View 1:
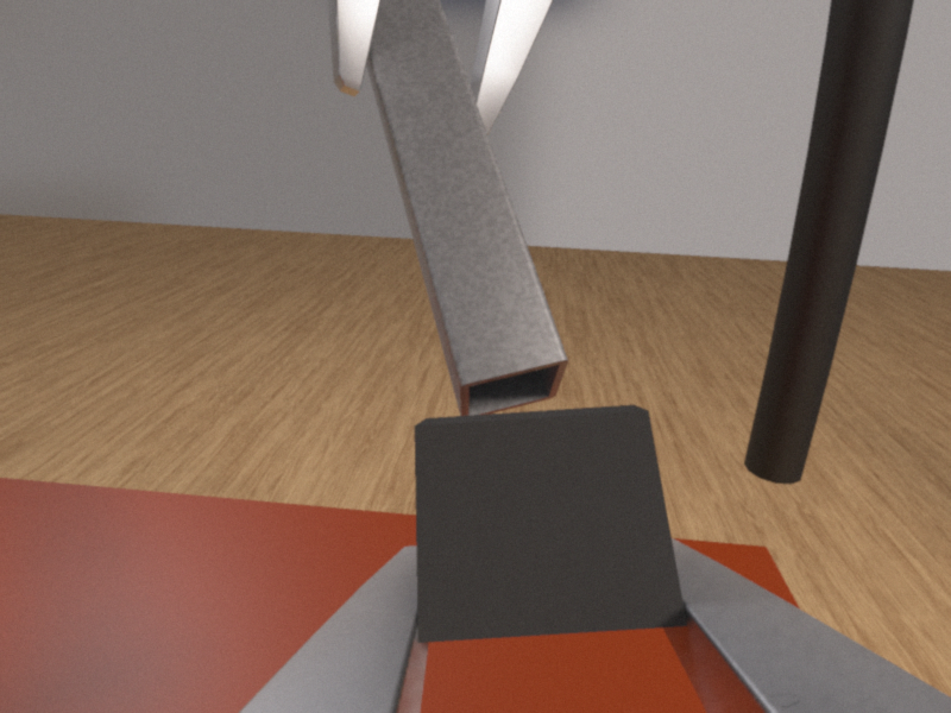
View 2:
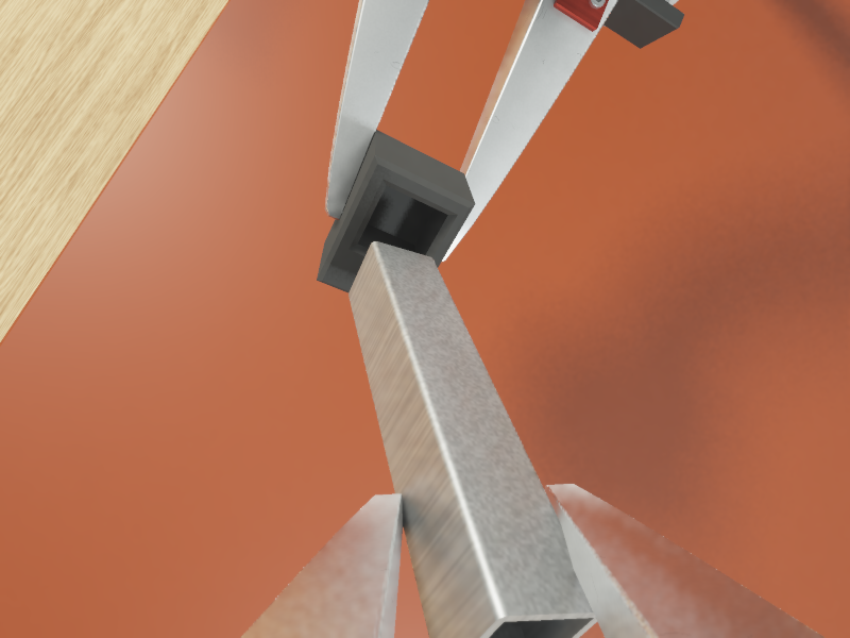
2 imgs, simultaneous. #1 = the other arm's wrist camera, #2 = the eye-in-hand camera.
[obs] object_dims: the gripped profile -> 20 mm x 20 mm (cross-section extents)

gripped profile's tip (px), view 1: [511, 392]
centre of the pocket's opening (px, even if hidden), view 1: [522, 441]
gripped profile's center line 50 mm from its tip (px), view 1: [448, 187]
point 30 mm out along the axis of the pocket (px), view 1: [508, 285]
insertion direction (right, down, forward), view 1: [0.06, 0.91, -0.40]
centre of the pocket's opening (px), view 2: [402, 232]
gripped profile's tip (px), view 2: [391, 277]
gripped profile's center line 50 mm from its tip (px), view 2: [434, 400]
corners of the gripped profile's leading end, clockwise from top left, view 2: [372, 240], [435, 258], [407, 311], [346, 297]
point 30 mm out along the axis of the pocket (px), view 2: [405, 280]
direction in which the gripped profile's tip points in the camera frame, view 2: [-0.24, -0.60, 0.76]
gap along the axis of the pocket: 12.4 mm
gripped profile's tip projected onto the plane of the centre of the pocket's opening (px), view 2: [390, 258]
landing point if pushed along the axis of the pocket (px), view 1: [517, 456]
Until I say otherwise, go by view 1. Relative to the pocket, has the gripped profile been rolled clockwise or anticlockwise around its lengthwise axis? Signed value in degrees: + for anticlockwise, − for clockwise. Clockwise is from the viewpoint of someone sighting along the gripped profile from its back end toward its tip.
2
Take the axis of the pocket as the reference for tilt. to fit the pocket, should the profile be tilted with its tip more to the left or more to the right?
left
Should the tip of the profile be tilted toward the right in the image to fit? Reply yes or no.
no
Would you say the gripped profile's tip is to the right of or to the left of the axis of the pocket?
left
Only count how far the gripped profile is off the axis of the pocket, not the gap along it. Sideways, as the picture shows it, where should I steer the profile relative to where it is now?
Further right
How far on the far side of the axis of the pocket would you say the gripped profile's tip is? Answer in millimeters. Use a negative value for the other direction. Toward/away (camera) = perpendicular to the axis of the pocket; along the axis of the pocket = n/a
9.6
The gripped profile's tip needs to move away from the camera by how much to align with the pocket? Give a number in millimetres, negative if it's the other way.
-9.6
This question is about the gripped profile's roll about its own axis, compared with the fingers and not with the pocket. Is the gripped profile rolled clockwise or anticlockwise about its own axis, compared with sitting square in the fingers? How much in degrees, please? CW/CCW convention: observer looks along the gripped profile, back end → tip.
clockwise, 29°
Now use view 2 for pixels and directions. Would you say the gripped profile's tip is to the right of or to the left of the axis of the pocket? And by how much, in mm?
left, 4.0 mm
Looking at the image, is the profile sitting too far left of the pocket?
Yes
